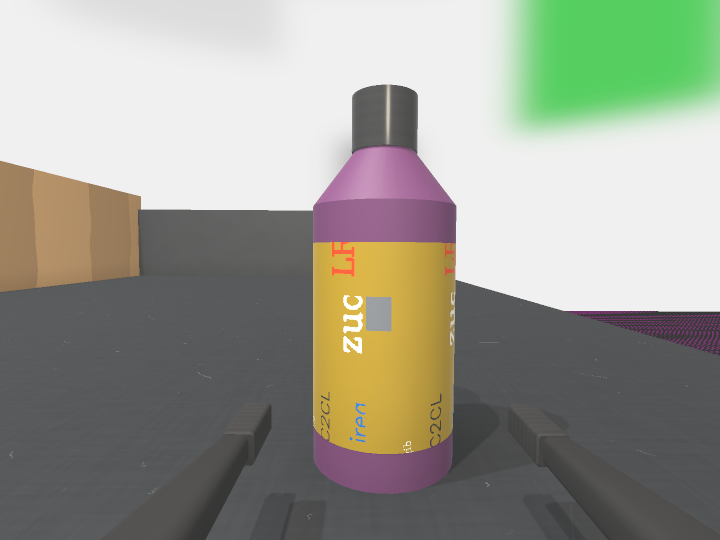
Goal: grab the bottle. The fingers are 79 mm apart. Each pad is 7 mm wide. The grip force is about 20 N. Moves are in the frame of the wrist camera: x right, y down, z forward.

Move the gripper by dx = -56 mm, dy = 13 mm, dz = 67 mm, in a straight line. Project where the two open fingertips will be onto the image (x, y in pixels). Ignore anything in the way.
[191, 392] and [347, 393]

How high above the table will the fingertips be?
17 mm

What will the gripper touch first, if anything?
The bottle

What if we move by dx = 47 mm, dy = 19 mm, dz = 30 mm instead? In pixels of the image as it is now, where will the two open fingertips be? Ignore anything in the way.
[402, 435] and [594, 436]

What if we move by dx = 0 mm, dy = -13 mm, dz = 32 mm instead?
[289, 356] and [478, 357]

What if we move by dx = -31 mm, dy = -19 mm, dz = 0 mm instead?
[180, 358] and [416, 359]

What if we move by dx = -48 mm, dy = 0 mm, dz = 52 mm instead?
[193, 375] and [362, 376]

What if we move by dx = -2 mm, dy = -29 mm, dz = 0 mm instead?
[264, 330] and [500, 331]

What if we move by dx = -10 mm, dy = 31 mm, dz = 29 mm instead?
[264, 465] and [456, 466]

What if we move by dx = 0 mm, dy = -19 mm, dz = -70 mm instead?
[171, 463] and [675, 466]

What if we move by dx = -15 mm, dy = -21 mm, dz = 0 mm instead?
[227, 354] and [463, 355]
